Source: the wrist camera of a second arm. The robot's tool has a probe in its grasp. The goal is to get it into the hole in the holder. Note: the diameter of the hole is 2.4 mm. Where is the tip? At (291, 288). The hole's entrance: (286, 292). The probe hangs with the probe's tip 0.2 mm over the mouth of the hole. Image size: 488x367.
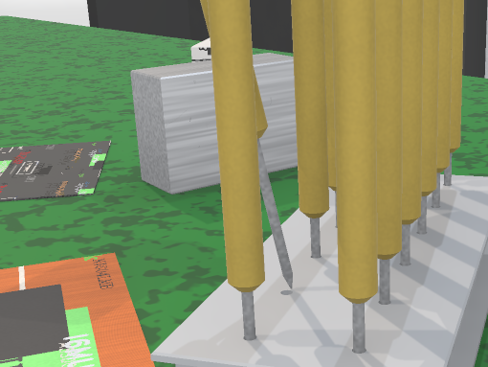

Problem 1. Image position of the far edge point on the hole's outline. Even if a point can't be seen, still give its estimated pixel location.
(286, 290)
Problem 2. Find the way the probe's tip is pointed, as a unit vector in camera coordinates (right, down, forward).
[0.22, 0.93, 0.28]
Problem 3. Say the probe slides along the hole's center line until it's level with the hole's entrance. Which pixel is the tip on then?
(291, 289)
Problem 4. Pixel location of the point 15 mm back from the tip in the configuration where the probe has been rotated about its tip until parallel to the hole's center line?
(288, 217)
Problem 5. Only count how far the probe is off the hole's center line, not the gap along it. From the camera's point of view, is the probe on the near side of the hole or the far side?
The far side.
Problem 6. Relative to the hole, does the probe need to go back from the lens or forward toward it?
Forward toward the lens, 1.3 mm.
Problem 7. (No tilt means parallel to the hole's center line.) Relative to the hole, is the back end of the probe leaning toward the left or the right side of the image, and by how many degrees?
Toward the left side, 11 degrees
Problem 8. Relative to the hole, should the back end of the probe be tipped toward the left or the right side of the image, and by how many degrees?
Toward the right side, 11 degrees
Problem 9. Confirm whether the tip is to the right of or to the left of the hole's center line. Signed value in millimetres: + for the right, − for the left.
1.0
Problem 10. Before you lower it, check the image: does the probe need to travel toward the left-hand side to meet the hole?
Yes
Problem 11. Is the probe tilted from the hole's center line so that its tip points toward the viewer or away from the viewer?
Toward
